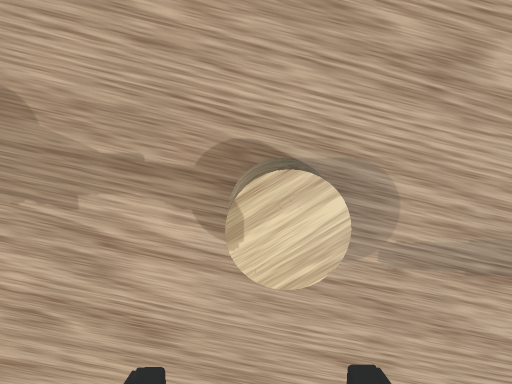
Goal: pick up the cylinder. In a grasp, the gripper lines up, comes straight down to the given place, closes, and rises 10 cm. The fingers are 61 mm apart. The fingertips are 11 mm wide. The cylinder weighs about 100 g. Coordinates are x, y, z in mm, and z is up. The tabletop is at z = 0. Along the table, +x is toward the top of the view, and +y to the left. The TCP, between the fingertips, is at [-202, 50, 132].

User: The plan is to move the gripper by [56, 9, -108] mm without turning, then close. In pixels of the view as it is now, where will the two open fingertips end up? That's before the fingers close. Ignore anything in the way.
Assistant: [183, 169] and [288, 169]

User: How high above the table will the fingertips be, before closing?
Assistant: 23 mm

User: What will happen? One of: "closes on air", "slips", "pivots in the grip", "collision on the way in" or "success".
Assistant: collision on the way in

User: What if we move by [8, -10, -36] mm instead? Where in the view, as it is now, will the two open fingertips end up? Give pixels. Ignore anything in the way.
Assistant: [207, 307] and [350, 306]

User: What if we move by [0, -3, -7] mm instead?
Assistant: [179, 371] and [350, 368]

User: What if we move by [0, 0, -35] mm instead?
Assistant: [183, 326] and [325, 324]
